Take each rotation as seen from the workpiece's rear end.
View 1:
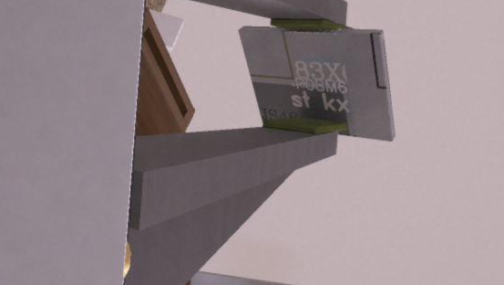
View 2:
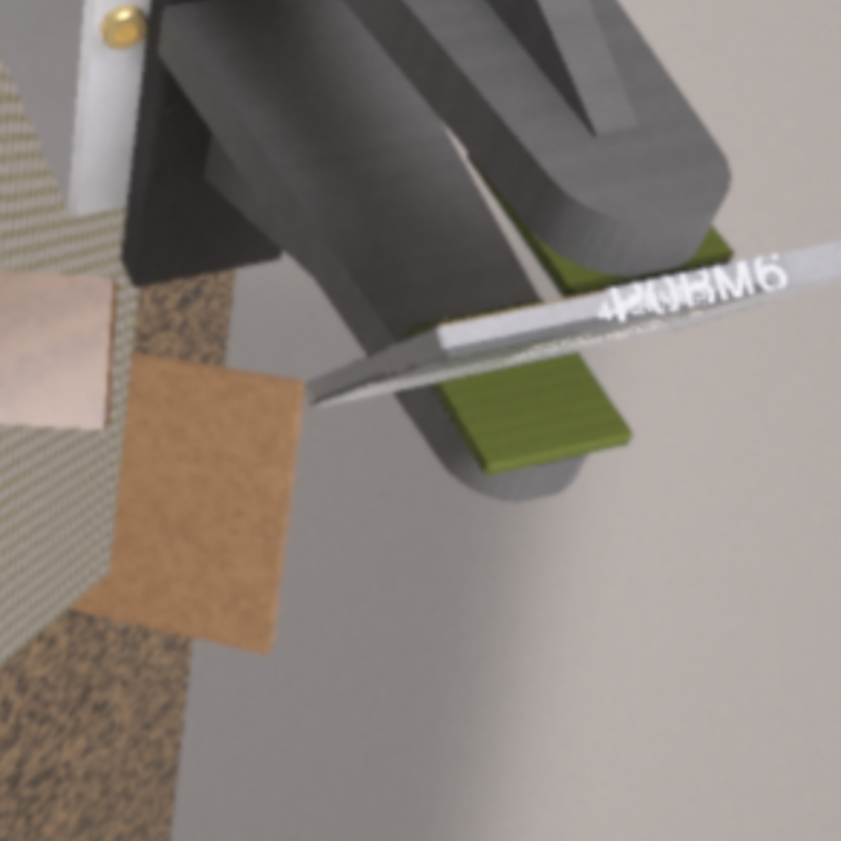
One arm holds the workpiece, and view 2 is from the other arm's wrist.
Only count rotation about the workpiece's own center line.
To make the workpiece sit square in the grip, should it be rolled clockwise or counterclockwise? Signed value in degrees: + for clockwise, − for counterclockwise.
+30
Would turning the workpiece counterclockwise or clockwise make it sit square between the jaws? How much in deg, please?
clockwise, 30°
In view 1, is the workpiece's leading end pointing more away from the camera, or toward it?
away
